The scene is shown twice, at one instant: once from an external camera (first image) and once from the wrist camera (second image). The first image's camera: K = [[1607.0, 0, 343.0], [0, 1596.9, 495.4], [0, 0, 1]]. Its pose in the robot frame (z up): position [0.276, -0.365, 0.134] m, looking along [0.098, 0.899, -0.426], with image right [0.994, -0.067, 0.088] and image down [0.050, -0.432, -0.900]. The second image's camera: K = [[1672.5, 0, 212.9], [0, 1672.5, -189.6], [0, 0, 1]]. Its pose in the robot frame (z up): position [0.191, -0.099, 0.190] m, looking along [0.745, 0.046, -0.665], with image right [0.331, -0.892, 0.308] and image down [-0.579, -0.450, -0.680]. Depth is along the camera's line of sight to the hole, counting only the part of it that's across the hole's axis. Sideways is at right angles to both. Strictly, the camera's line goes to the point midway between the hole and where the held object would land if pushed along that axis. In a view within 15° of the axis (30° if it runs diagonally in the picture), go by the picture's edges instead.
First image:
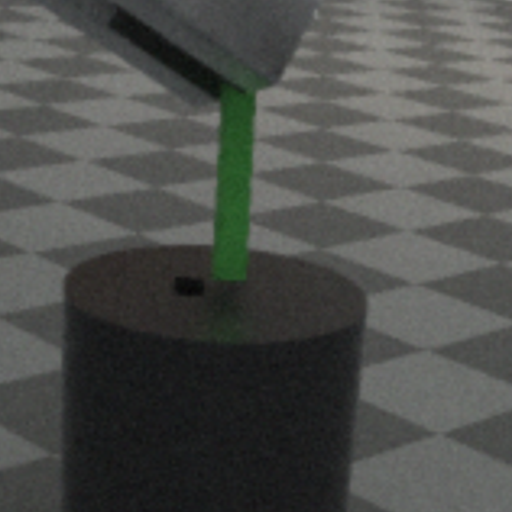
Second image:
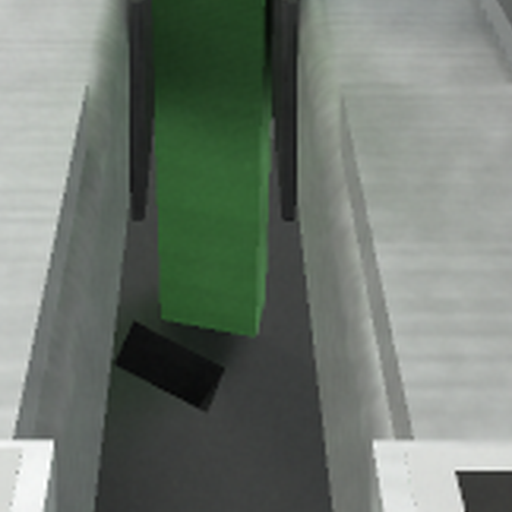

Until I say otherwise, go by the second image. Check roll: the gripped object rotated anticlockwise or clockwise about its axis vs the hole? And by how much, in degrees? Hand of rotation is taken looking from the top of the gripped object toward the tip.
anticlockwise, 7 deg
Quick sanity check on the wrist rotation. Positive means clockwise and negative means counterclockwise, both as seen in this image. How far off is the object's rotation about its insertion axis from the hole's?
-7°
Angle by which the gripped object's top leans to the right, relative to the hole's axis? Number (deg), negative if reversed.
-19
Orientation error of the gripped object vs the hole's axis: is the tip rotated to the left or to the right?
right
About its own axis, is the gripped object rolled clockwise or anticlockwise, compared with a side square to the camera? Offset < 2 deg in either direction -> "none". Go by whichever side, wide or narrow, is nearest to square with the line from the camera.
clockwise
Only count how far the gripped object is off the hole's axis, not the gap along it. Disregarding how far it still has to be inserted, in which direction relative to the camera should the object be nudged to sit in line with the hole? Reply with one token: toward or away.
toward
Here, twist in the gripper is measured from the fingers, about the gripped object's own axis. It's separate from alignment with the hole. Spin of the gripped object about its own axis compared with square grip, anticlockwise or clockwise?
clockwise
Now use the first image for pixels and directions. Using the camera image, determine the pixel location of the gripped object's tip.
(228, 280)
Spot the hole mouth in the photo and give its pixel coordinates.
(189, 286)
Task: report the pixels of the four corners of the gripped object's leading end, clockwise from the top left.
(211, 279), (218, 279), (246, 280), (238, 281)
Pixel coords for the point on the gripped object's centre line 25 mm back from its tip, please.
(236, 125)
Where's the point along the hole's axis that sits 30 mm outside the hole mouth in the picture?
(198, 104)
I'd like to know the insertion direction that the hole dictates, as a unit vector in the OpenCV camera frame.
[-0.09, 0.90, 0.43]
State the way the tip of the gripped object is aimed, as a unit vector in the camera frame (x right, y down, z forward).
[-0.06, 0.99, 0.11]
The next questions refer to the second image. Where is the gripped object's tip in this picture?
(213, 308)
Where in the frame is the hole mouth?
(170, 366)
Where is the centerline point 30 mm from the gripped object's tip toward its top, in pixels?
(213, 90)
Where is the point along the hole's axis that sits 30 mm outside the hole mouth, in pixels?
(278, 195)
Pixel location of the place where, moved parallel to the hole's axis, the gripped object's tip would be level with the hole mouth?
(207, 318)
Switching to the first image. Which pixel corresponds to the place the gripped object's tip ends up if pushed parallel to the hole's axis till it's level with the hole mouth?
(227, 291)
